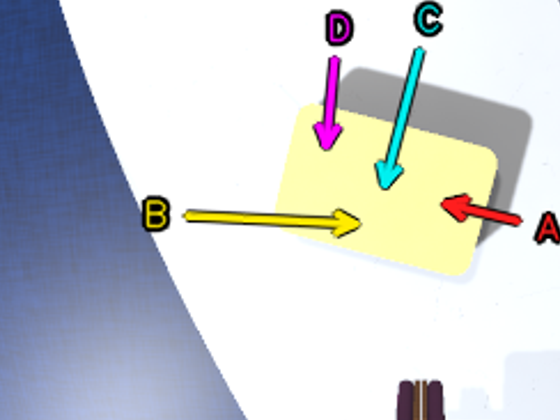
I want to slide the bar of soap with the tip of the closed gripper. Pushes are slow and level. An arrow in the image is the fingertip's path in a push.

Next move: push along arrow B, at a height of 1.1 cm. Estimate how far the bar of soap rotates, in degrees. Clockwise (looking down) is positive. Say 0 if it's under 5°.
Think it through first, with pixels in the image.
The push goes from (187, 215) to (355, 223).
In the image, it goes mostly right.
The center of mass is at (385, 187).
The push's line passes below the center of mass.
Pushing right, below the center of mass, turns it counterclockwise.
Answer: -14
